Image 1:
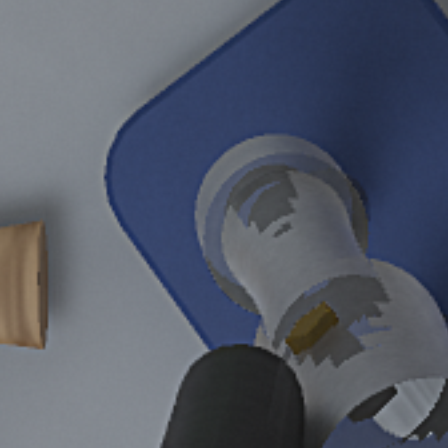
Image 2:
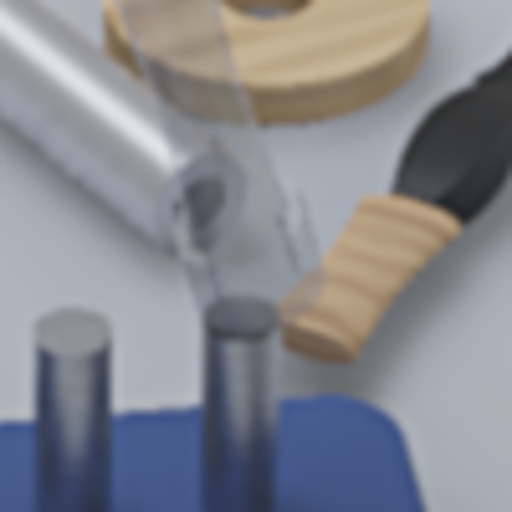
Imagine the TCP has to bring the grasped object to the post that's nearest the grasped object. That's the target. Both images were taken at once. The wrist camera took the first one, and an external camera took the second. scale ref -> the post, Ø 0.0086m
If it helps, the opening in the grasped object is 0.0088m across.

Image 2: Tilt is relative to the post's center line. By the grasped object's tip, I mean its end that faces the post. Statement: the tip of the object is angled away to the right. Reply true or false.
true
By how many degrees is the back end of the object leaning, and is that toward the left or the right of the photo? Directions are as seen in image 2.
13.5°, toward the left.
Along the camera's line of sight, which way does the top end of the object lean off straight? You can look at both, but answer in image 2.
Toward the camera
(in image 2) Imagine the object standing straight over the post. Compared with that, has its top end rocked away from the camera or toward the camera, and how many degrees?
Toward the camera, 9.8 degrees.
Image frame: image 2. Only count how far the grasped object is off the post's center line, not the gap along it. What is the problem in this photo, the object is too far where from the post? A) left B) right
B
